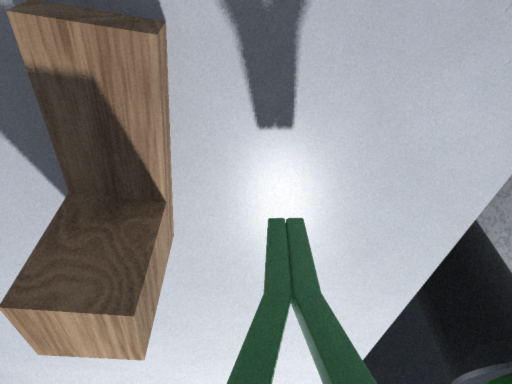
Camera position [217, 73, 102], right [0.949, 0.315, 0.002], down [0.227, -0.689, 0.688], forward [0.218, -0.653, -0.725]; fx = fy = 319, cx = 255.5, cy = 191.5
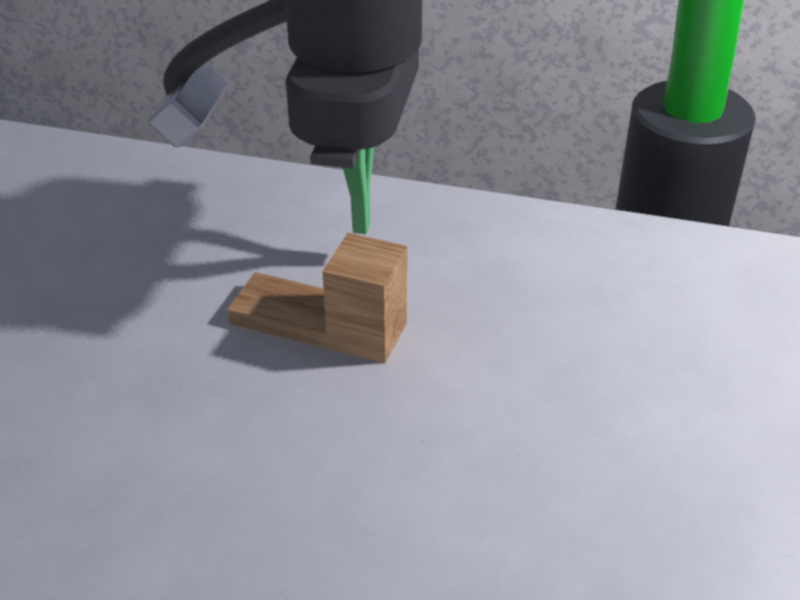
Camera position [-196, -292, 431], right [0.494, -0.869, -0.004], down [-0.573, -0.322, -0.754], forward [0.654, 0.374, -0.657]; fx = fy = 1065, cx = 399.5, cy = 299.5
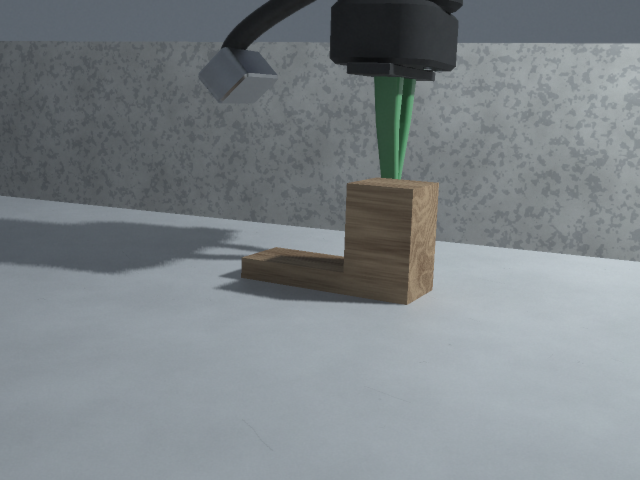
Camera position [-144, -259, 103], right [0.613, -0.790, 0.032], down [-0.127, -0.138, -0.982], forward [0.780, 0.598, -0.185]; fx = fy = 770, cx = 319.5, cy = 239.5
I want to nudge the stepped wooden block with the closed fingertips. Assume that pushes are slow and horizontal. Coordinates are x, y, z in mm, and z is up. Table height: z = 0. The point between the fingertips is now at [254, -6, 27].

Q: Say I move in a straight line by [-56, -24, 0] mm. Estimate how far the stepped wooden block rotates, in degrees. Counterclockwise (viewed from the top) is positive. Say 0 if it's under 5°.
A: 0

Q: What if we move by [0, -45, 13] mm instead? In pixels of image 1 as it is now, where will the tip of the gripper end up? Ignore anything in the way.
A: [246, 316]

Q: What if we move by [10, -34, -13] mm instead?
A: [276, 254]

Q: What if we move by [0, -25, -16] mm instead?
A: [262, 234]

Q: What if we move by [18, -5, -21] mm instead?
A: [315, 204]

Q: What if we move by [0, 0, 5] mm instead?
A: [286, 238]

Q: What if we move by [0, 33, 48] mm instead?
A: [371, 314]

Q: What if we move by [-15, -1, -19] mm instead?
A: [244, 183]
